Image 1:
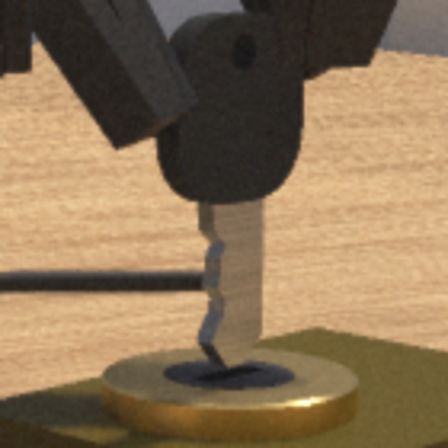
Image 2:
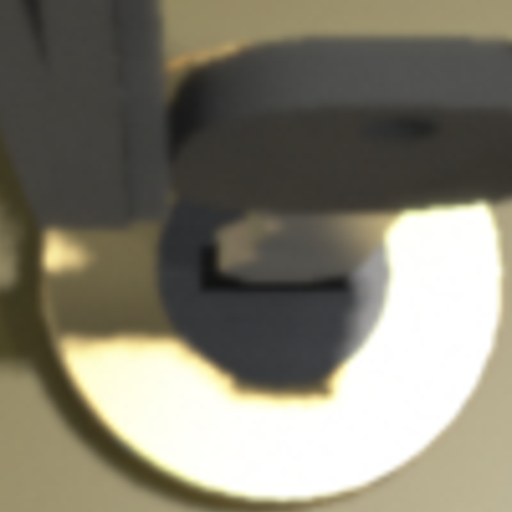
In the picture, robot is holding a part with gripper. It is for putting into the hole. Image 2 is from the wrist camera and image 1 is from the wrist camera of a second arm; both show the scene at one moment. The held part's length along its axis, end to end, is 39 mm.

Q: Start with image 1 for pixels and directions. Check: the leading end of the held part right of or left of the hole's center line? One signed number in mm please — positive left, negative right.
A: 0
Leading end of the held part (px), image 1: [227, 363]
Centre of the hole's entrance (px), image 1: [228, 374]
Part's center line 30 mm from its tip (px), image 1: [231, 94]
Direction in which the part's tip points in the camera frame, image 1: [0.01, 0.98, 0.20]
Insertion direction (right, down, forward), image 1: [0.00, 0.98, 0.20]
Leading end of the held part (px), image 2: [276, 263]
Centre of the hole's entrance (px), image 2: [274, 269]
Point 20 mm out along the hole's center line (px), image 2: [338, 183]
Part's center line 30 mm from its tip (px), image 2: [378, 123]
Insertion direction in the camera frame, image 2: [-0.15, 0.13, 0.98]
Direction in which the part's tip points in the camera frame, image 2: [-0.15, 0.13, 0.98]
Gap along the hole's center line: 1 mm
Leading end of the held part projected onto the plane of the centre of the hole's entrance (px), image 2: [273, 267]
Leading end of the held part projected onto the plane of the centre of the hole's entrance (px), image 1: [227, 374]
